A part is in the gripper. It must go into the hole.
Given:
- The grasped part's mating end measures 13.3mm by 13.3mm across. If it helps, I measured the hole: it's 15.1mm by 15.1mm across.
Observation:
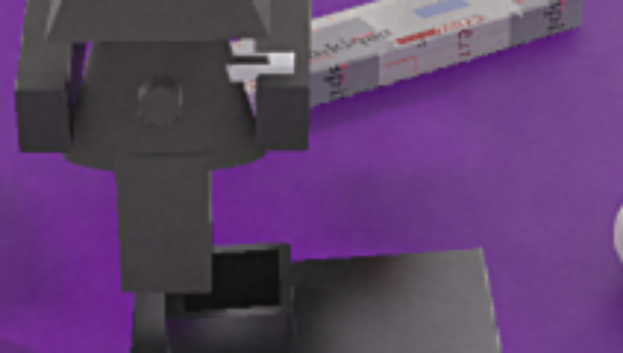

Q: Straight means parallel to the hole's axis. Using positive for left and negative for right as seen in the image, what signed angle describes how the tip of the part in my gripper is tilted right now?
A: 3.8°

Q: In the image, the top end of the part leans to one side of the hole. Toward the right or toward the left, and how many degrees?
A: Toward the right, 3.8°

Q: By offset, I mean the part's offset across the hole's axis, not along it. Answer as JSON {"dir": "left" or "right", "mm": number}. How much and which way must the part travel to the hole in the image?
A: {"dir": "right", "mm": 8.8}

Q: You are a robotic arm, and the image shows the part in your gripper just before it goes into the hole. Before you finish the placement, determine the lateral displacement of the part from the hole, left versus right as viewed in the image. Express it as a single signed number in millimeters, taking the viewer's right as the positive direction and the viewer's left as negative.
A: -8.8 mm

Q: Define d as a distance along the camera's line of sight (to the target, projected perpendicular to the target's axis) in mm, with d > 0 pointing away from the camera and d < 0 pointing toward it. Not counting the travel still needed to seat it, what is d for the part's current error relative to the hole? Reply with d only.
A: 3.3

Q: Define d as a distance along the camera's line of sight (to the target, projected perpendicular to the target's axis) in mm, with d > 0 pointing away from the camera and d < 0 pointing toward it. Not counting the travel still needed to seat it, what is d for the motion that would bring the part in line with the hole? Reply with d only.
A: -3.3

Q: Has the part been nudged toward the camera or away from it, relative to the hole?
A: Away from it
